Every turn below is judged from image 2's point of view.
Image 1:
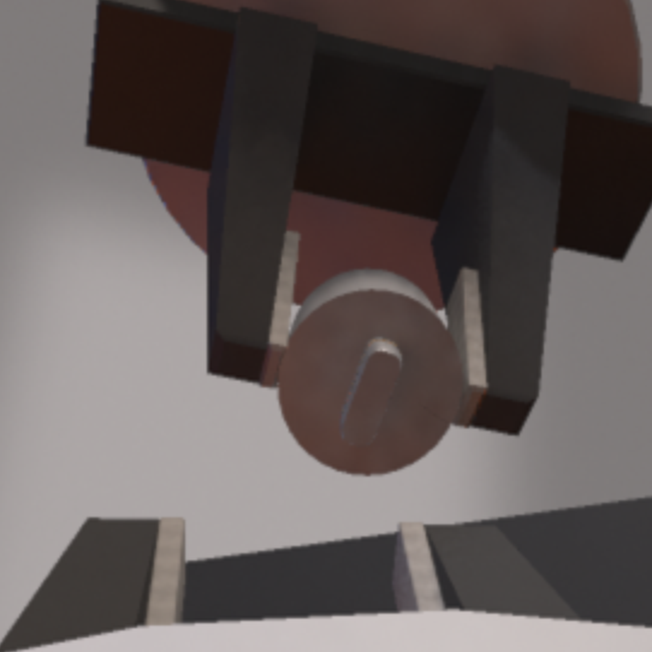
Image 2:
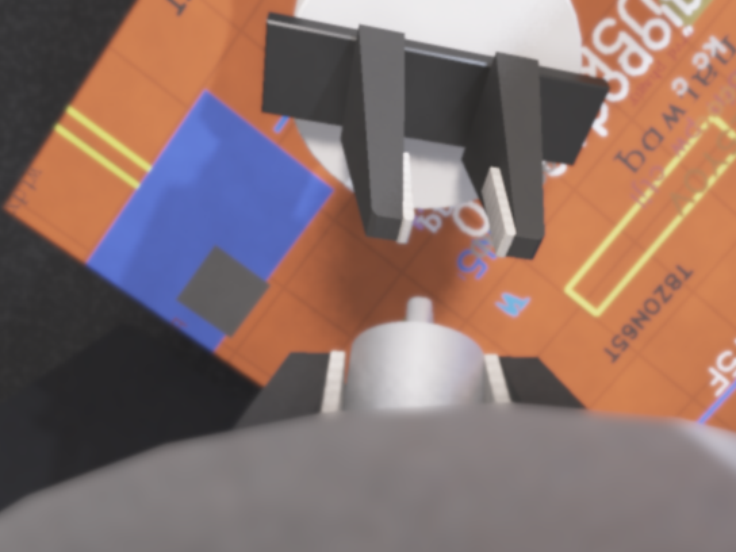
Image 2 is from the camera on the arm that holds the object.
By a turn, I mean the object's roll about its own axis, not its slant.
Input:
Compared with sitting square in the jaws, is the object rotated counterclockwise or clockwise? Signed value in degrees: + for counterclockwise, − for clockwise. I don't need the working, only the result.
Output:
7.2
